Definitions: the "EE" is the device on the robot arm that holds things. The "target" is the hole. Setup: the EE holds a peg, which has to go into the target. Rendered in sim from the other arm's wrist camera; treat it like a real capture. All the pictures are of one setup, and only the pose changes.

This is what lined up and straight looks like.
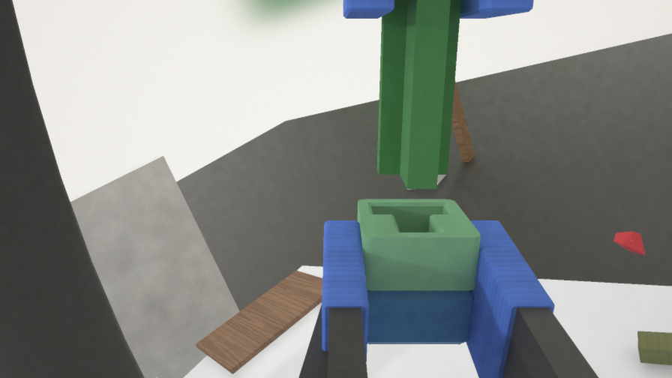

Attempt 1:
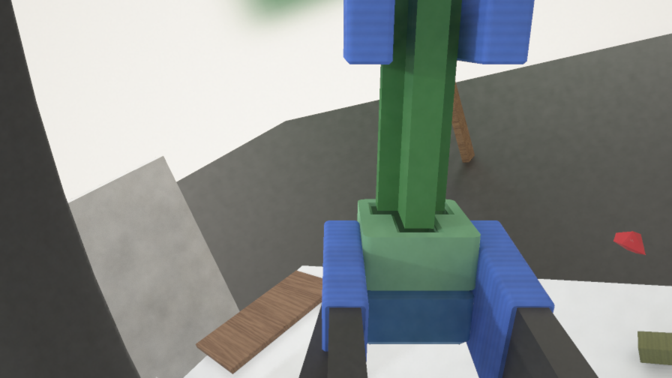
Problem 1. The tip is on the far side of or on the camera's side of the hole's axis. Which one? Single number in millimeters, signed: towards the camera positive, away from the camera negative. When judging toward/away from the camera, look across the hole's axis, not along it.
0.0

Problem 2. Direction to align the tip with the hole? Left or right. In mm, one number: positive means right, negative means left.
0.0

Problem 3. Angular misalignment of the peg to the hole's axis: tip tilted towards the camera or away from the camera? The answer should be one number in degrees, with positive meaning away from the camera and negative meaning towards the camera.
0
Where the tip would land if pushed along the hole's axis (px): (413, 216)
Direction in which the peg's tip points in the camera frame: [0.00, 0.95, 0.31]

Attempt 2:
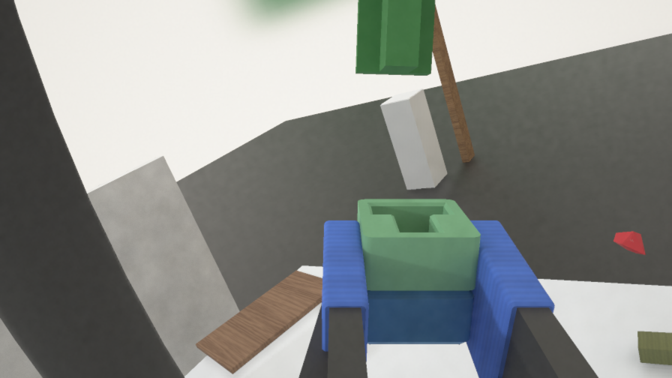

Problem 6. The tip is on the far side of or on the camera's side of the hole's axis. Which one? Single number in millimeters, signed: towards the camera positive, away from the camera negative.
2.2

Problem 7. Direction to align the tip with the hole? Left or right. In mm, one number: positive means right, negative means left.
4.6

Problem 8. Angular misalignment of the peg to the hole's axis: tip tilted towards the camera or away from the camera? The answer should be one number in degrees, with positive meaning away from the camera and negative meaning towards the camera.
-10
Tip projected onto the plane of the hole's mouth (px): (389, 218)
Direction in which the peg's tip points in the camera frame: [-0.03, 0.99, 0.14]

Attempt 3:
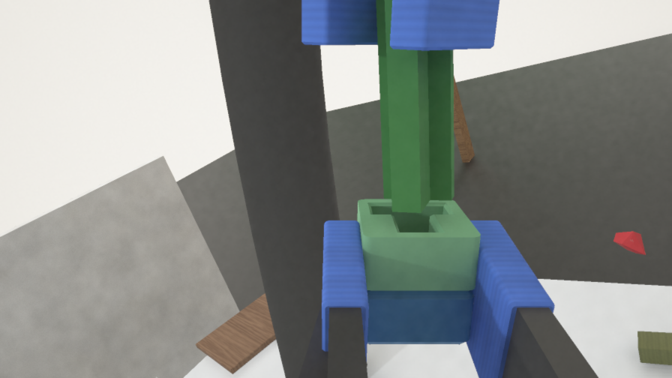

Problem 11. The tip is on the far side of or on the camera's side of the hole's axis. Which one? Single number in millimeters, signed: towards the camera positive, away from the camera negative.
0.2

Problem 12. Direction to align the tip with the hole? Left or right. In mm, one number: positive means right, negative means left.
0.0

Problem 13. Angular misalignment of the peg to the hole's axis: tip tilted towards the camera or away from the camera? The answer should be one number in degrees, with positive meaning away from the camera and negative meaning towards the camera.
-4
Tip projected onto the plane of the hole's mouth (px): (413, 216)
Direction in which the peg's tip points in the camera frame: [0.06, 0.97, 0.22]

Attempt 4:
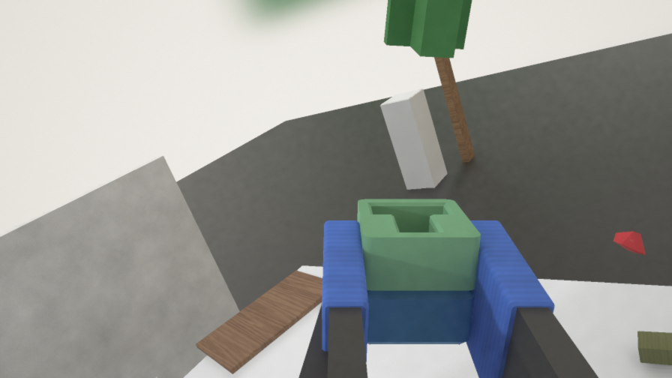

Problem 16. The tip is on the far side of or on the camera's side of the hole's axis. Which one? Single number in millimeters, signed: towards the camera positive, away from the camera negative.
3.7

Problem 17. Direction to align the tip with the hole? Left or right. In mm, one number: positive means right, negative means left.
-0.9

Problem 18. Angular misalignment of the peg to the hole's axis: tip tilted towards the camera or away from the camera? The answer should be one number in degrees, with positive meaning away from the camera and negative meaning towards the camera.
8
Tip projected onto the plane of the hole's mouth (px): (417, 223)
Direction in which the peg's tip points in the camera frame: [-0.05, 0.90, 0.44]

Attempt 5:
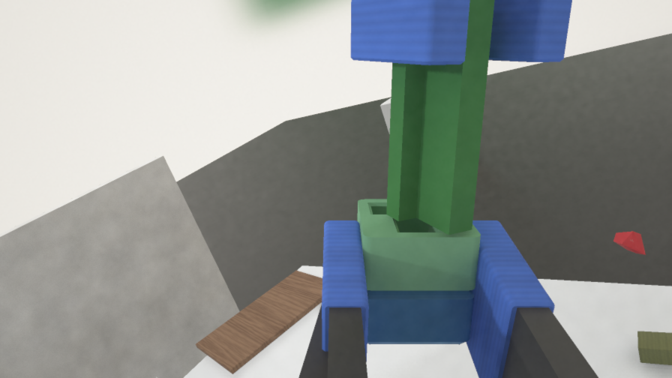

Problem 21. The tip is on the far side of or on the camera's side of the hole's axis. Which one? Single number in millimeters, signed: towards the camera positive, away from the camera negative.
2.5

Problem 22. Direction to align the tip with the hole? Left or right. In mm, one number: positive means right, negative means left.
-4.5

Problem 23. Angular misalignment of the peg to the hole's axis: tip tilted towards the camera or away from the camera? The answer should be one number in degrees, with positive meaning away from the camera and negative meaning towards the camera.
0
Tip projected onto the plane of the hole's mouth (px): (436, 222)
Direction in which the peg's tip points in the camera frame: [0.00, 0.95, 0.31]
